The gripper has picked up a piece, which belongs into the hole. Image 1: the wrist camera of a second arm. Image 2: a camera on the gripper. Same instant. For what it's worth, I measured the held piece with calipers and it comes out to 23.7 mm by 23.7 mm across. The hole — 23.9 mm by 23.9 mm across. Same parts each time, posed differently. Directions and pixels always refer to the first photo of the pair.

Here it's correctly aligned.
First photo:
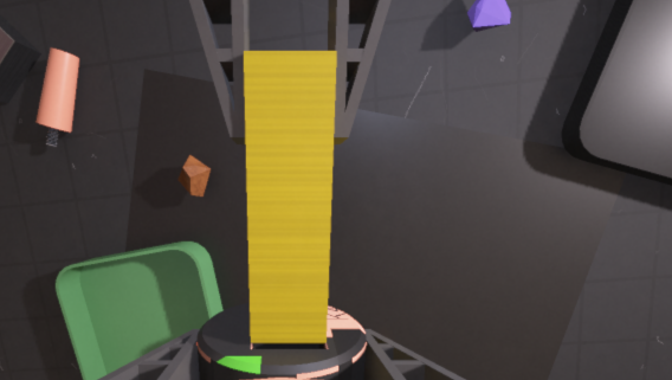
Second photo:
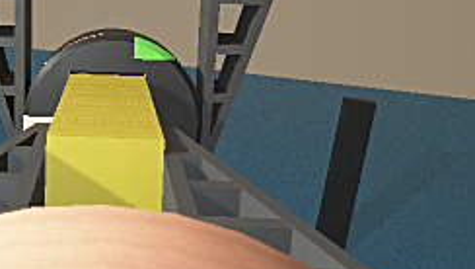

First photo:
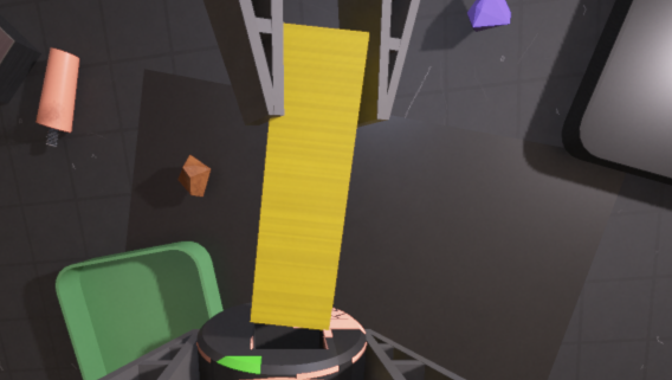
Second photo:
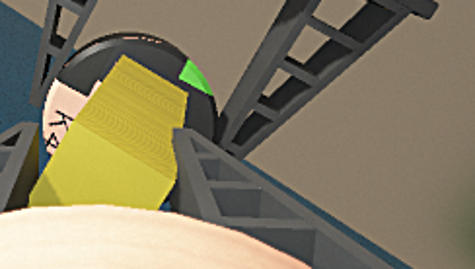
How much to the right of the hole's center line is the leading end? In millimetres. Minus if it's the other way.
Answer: 0.6
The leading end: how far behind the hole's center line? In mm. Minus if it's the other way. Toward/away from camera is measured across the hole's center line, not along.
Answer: -3.8
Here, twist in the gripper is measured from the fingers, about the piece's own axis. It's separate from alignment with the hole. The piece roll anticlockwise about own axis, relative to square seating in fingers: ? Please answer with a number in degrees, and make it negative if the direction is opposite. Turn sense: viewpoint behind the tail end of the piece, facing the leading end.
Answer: -28
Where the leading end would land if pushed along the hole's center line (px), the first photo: x=289, y=337
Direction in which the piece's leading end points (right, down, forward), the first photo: [-0.11, 0.97, 0.20]

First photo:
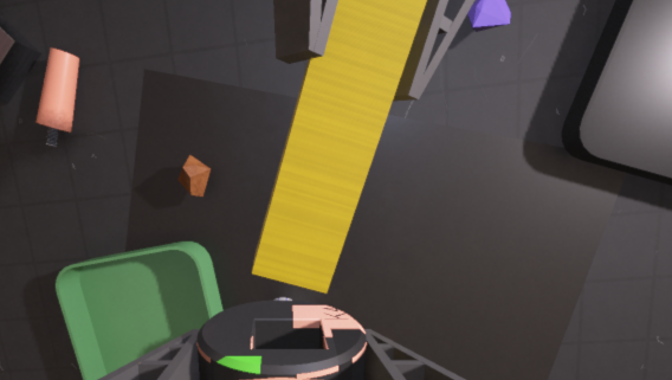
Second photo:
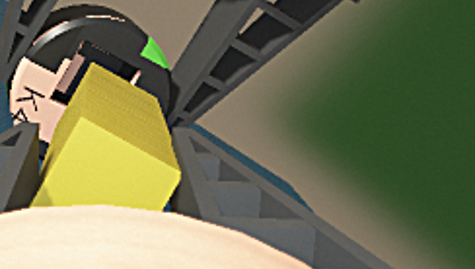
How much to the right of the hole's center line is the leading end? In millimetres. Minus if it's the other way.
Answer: 0.0
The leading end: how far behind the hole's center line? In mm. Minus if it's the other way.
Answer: 1.9
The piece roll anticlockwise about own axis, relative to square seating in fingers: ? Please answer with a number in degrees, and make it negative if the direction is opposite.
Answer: -27
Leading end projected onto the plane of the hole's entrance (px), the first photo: x=288, y=330
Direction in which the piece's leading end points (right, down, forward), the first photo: [-0.27, 0.91, 0.31]

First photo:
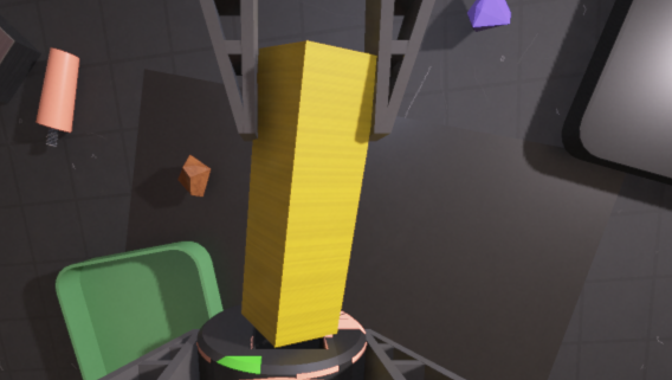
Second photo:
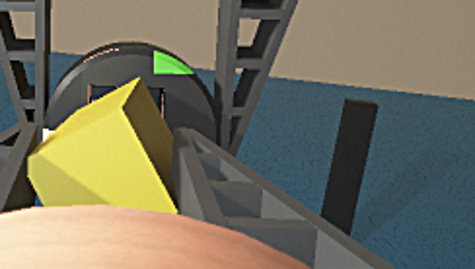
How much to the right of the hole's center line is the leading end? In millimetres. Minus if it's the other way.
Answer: 0.0
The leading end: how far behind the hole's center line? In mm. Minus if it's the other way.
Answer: 0.0
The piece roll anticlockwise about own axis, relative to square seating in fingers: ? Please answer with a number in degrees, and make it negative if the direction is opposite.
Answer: 31
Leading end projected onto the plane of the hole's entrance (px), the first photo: x=288, y=332
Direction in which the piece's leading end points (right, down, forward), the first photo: [-0.09, 0.92, 0.37]

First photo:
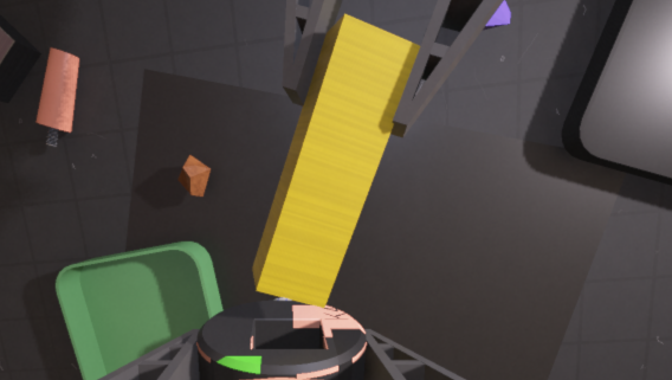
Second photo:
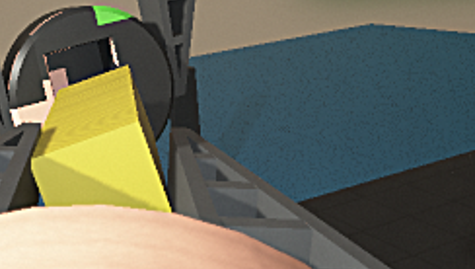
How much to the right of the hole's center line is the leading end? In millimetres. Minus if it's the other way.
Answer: -0.7
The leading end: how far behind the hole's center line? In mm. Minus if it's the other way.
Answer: 9.4
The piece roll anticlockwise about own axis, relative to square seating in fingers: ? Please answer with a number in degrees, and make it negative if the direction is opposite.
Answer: 22
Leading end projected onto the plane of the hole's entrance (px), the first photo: x=286, y=321
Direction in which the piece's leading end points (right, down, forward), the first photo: [-0.31, 0.91, 0.28]
